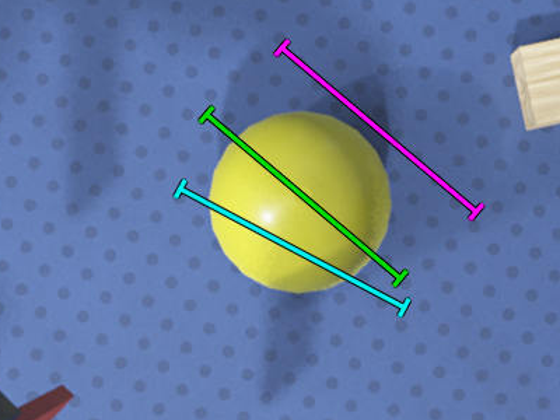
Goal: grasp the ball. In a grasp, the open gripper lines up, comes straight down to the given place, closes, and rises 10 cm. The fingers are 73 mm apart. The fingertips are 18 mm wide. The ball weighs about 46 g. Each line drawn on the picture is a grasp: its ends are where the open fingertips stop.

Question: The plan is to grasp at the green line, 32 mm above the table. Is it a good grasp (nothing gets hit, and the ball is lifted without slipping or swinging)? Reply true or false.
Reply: true
